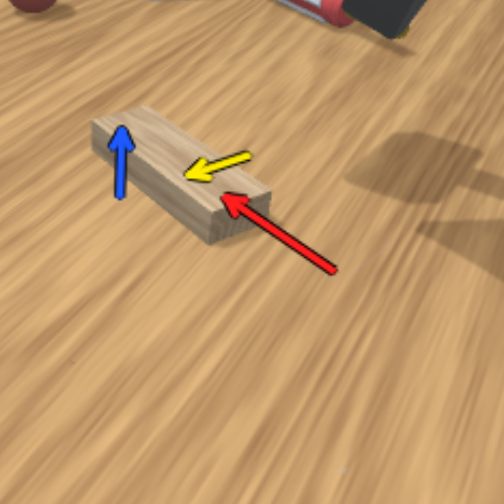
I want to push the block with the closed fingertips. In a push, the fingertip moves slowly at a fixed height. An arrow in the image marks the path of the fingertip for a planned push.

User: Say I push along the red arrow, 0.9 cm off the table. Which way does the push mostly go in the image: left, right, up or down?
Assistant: left

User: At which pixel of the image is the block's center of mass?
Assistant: (174, 168)

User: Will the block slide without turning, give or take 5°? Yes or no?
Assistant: Yes
